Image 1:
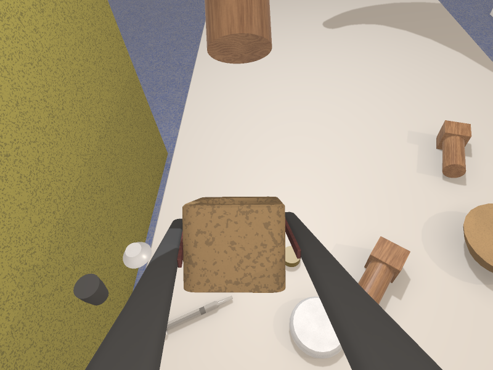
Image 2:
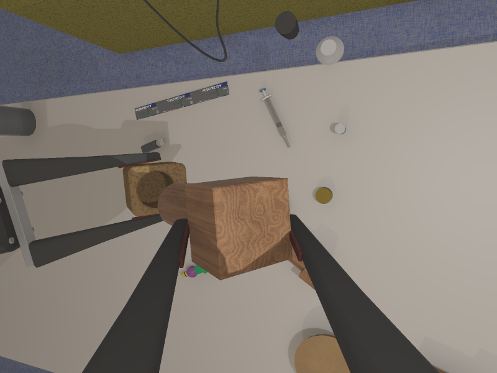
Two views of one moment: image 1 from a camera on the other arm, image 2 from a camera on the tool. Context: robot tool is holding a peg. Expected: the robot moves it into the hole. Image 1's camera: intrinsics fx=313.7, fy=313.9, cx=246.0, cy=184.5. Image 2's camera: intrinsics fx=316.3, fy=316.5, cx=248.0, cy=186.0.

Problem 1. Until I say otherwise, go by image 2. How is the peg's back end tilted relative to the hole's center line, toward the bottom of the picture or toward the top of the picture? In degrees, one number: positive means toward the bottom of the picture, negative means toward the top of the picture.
-3
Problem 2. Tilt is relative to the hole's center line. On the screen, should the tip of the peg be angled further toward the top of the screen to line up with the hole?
Yes
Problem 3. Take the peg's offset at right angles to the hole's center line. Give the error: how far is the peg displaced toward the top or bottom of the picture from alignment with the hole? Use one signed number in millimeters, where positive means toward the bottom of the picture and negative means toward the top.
+2 mm
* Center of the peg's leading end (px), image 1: (239, 50)
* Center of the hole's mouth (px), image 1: (236, 200)
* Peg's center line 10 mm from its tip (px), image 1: (238, 28)
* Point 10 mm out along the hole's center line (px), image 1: (236, 179)
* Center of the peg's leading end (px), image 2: (179, 204)
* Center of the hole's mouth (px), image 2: (157, 189)
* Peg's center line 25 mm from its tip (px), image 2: (193, 208)
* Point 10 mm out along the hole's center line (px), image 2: (159, 191)
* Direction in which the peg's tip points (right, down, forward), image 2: [-0.53, -0.05, 0.85]
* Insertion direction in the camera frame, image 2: [-0.47, -0.10, 0.87]
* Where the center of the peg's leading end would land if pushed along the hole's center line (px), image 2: (157, 192)
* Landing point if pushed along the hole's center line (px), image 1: (241, 200)
